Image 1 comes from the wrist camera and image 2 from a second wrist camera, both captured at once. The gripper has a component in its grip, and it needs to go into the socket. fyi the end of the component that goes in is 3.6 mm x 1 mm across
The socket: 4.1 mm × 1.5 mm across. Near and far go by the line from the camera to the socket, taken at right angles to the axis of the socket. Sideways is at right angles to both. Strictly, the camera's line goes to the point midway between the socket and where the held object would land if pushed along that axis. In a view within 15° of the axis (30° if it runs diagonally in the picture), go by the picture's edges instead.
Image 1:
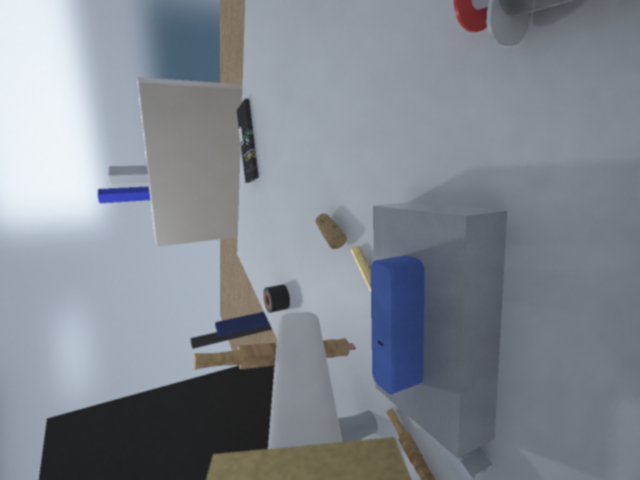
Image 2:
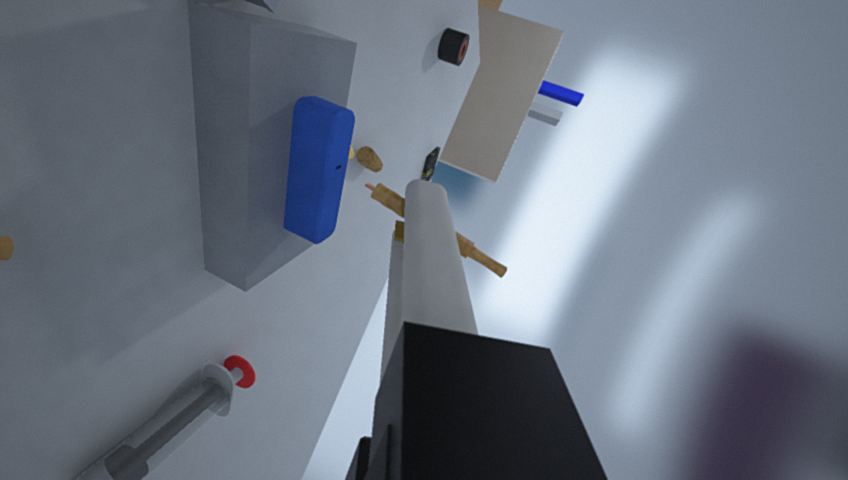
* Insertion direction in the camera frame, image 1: [0.89, -0.12, 0.44]
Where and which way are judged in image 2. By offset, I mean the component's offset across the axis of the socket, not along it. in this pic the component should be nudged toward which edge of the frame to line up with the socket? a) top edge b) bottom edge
a
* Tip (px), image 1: [354, 346]
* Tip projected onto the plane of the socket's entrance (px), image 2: [338, 171]
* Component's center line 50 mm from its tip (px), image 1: [241, 356]
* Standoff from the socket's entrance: 13.9 mm
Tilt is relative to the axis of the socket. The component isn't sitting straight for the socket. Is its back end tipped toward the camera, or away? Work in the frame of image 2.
Away
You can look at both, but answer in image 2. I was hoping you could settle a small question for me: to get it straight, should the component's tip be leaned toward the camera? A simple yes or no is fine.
No
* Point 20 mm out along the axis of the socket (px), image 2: [380, 185]
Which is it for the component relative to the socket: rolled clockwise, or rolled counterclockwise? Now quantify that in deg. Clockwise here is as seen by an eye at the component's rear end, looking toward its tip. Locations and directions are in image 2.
Can't tell exactly from this view: somewhere between 32 deg clockwise and 0 deg. A closer look or another angle would help.
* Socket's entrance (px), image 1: [380, 343]
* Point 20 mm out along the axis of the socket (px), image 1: [342, 354]
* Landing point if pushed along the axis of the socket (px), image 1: [379, 338]
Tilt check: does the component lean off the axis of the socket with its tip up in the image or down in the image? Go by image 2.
Up
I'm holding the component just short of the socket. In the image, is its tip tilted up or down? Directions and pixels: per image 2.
Up
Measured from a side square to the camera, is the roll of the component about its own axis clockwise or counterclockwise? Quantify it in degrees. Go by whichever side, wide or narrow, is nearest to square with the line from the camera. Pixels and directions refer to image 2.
Hard to tell from this view: somewhere between 9 deg clockwise and 45 deg counterclockwise. A closer look or another angle would help.
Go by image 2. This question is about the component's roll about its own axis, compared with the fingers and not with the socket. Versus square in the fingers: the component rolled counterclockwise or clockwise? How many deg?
Hard to tell from this view: probably between 28 deg clockwise and 4 deg counterclockwise. A closer look or another angle would help.
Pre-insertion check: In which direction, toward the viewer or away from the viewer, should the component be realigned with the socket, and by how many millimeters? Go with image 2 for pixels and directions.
Toward the viewer, 1.4 mm
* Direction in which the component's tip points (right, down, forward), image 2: [-0.84, -0.54, 0.07]
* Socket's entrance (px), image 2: [338, 167]
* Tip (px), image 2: [366, 184]
